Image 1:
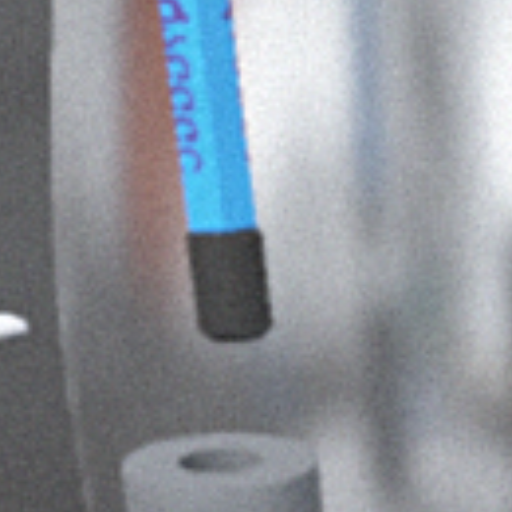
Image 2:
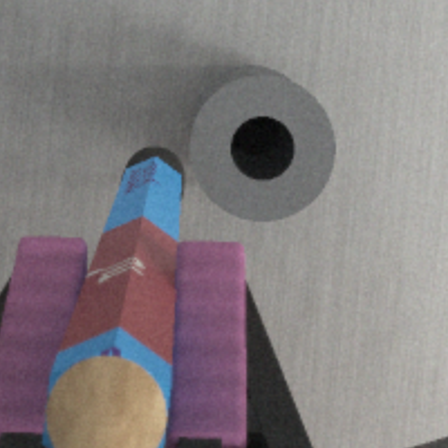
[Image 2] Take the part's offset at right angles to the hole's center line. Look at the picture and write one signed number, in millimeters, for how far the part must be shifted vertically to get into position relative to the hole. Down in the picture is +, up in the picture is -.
-3 mm

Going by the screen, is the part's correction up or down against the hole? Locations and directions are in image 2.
The correction is up on the screen.

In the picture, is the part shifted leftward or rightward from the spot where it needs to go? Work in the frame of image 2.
It's shifted leftward.
